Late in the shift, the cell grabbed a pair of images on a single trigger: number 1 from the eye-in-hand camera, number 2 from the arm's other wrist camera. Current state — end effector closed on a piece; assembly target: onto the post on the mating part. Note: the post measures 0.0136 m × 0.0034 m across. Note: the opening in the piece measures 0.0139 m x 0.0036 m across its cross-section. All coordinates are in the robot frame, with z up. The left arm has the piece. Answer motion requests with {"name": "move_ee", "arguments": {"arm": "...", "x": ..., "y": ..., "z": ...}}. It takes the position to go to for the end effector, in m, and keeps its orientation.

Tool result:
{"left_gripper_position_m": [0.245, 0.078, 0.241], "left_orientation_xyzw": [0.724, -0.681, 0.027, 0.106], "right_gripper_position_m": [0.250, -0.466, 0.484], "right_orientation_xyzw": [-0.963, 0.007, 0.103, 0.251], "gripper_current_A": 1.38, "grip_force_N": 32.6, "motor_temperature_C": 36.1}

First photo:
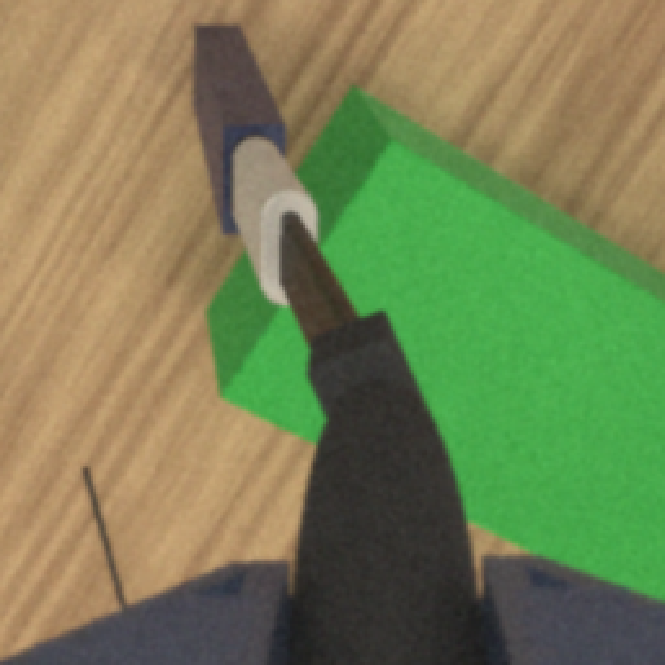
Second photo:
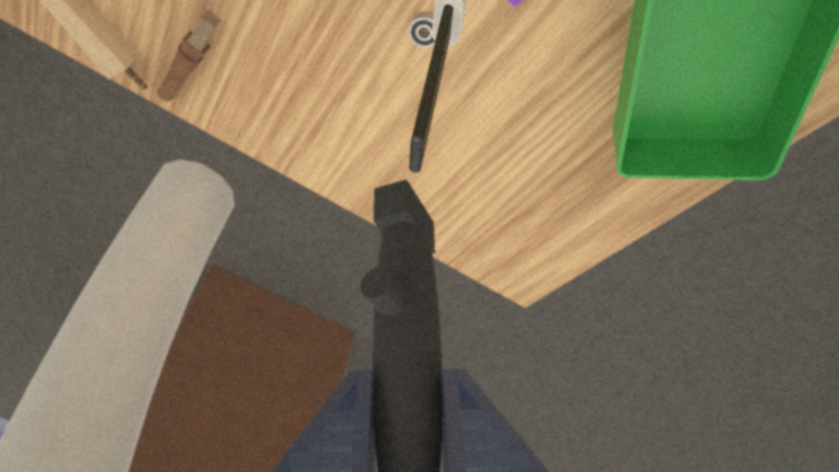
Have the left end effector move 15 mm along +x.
{"name": "move_ee", "arguments": {"arm": "left", "x": 0.260, "y": 0.078, "z": 0.241}}
